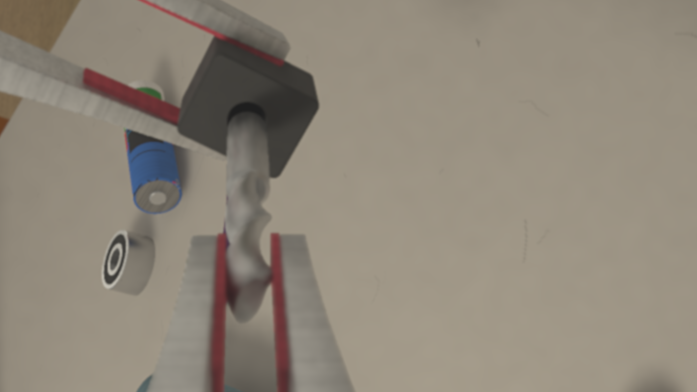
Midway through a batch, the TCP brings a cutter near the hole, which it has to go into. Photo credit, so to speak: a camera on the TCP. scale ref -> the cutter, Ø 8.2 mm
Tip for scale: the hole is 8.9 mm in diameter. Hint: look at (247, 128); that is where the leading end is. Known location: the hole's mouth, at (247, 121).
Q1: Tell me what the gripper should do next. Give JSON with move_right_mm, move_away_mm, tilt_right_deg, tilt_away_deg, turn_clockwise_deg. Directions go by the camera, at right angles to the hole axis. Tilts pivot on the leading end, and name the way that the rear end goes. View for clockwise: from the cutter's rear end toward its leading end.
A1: {"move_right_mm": 0.0, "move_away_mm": 0.0, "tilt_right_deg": 0, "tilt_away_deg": 0, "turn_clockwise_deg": 0}
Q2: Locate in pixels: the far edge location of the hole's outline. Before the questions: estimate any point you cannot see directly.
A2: (247, 140)
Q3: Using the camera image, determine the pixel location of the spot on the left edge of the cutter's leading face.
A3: (231, 129)
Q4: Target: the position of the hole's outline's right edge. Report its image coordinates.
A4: (267, 120)
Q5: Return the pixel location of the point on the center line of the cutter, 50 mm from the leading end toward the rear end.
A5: (248, 232)
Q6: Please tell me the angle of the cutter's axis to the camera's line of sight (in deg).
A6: 20 degrees
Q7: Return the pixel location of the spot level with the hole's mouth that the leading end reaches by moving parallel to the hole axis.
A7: (247, 121)
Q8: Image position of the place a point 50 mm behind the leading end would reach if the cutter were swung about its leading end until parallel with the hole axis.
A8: (248, 232)
